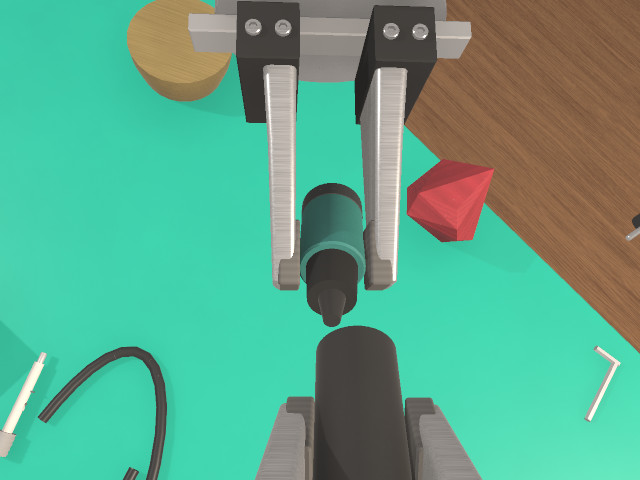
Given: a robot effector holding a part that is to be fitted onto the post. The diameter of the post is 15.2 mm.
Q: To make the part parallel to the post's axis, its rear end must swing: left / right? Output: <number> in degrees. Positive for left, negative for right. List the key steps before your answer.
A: Leading end at (356, 353)
30 mm back along its center line: (361, 465)
If it were straight, that would be at (360, 465)
The difference has a component of 0.4 px right
At about 4.93 px/mm, that's 0.4 / 4.93 = 0.1 mm
Its rear end leans asin(0.1 / 30) = 0° that way
Final answer: 0
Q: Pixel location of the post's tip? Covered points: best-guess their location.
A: (331, 320)
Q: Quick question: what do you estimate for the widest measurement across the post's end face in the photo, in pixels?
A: 17
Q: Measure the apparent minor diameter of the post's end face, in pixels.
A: 12
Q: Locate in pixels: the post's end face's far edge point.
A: (332, 327)
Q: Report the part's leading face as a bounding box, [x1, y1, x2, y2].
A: [316, 324, 396, 379]
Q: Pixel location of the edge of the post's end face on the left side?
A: (323, 320)
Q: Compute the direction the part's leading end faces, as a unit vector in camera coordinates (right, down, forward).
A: [0.01, -0.60, 0.80]
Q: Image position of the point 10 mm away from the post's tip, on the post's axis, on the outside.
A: (331, 349)
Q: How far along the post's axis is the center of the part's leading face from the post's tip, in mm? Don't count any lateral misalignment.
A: 10.9 mm
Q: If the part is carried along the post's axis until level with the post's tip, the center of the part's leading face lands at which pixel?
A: (354, 321)
